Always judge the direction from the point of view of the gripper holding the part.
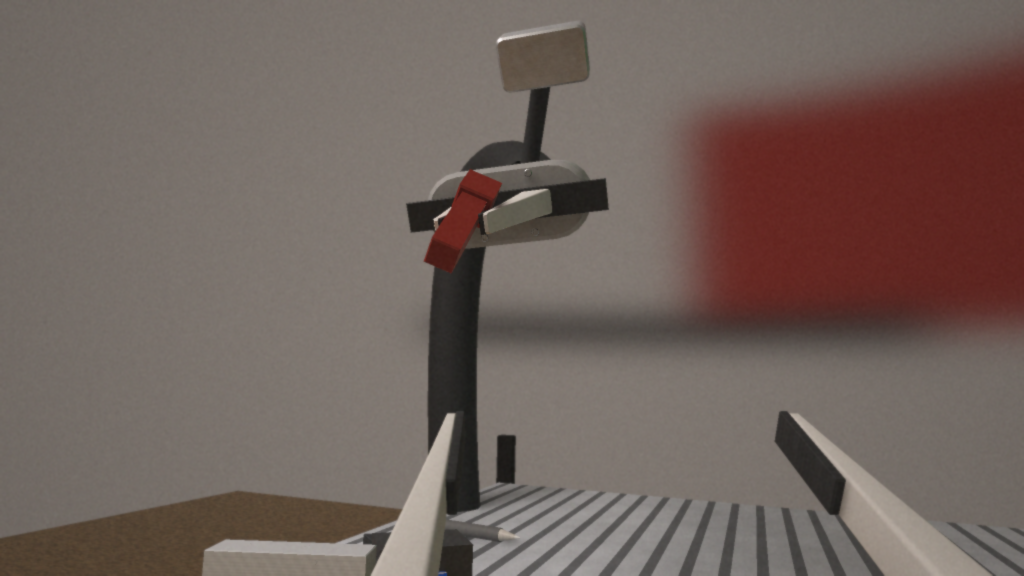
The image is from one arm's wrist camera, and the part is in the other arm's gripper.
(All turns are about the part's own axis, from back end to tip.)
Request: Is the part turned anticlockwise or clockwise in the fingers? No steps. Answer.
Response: anticlockwise
